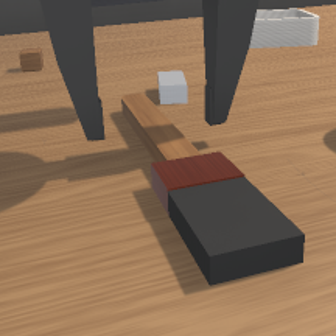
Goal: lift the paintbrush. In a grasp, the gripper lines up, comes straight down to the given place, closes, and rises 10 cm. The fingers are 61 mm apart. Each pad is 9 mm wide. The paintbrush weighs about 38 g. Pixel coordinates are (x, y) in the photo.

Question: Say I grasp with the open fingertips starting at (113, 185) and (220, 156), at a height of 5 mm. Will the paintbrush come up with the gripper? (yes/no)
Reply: yes
